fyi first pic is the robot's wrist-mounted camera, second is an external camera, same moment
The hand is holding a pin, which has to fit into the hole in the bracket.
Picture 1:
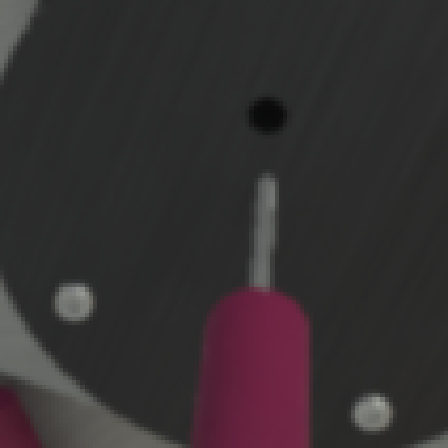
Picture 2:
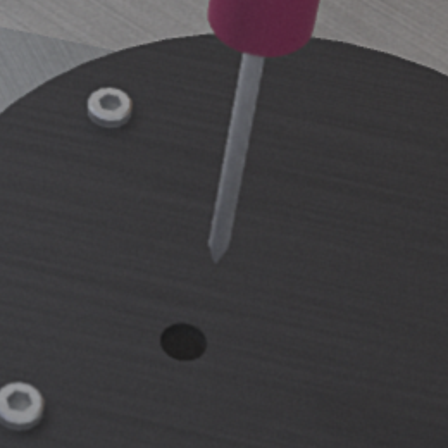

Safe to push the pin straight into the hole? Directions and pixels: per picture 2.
Not yet. Move the pin 1.9 mm left. Then slide it straight in.
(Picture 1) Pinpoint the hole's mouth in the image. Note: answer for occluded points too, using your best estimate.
(267, 116)
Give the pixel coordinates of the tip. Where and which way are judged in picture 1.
(267, 174)
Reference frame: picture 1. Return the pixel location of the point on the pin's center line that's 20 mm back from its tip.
(261, 260)
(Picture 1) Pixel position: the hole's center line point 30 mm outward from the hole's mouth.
(262, 230)
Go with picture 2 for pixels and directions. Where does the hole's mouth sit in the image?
(183, 342)
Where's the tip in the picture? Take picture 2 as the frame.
(215, 262)
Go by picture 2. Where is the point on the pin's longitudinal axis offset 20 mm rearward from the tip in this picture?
(241, 123)
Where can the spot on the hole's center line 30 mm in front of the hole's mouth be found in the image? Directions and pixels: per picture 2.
(213, 139)
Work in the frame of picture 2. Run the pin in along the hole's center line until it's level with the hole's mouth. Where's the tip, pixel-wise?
(203, 338)
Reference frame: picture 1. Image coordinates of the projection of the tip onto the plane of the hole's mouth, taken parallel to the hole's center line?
(268, 132)
